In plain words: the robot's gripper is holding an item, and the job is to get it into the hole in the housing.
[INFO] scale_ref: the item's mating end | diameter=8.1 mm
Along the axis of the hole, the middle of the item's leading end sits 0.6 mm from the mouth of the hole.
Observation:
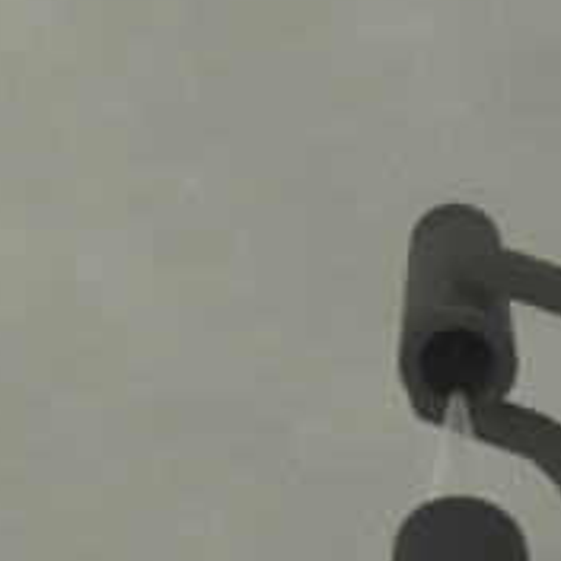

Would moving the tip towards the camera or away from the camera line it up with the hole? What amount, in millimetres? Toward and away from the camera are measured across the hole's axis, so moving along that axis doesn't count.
Towards, 4.3 mm
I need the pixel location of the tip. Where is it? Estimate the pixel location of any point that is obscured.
(457, 398)
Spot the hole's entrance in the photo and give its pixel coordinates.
(457, 364)
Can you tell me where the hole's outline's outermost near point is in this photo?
(457, 327)
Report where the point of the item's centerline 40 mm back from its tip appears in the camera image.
(459, 546)
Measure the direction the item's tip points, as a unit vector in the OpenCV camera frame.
[0.11, -0.25, 0.96]
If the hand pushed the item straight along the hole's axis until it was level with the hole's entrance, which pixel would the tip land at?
(457, 396)
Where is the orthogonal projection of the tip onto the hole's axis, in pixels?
(457, 366)
